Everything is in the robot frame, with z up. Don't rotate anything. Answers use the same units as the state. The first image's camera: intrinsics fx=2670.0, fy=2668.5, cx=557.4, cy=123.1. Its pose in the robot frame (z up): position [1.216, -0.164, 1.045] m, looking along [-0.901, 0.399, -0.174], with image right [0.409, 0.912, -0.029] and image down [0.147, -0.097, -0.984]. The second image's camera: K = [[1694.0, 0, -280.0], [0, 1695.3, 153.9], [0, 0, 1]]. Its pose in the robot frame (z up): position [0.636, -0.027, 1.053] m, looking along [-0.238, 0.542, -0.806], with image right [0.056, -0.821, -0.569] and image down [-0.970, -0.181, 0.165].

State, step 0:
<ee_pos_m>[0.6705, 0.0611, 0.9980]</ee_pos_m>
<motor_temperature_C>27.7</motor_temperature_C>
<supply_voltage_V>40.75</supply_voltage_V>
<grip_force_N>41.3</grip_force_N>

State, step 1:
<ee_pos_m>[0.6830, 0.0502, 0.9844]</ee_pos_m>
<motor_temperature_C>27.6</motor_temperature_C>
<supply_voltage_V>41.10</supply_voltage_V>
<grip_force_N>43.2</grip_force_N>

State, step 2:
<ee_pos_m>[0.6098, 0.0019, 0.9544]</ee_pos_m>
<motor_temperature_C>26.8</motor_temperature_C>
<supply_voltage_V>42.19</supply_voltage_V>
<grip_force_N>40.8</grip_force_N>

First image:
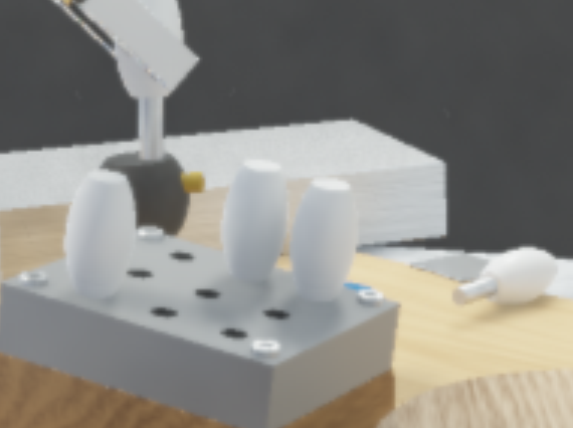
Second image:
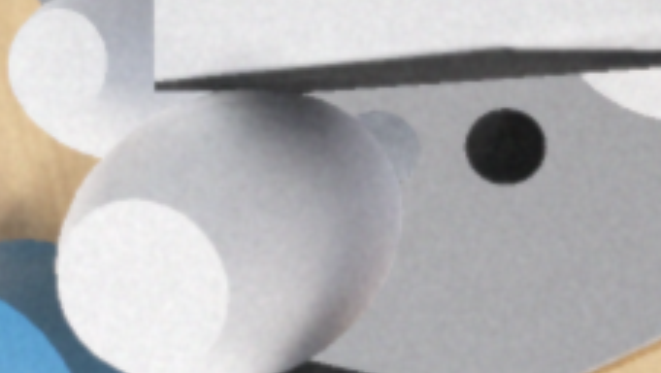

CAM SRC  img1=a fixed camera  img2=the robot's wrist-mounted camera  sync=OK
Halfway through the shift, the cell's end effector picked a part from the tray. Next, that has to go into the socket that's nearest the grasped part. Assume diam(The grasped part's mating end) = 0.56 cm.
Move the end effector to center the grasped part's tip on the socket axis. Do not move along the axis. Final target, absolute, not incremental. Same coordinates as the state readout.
[0.6100, 0.0019, 0.9544]
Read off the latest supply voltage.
42.19 V
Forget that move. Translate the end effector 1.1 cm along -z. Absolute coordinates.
[0.6098, 0.0019, 0.9434]
